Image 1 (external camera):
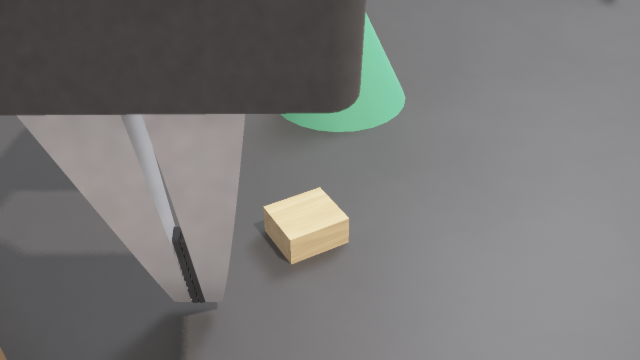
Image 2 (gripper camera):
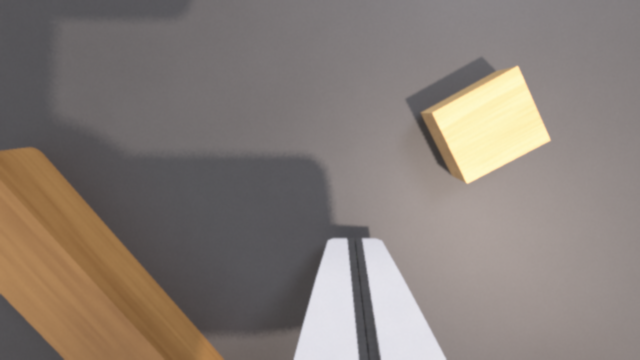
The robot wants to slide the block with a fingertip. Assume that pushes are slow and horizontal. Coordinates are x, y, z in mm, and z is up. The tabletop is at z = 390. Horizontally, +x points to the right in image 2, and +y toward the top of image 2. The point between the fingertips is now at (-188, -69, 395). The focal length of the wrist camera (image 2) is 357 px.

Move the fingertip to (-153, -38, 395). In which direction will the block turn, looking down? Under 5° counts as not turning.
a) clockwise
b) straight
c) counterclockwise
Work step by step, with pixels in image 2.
The push goes from (354, 243) to (467, 151).
In image 2, it goes mostly right.
The center of mass is at (482, 125).
The push's line passes below the center of mass.
Pushing right, below the center of mass, turns it counterclockwise.
Answer: c
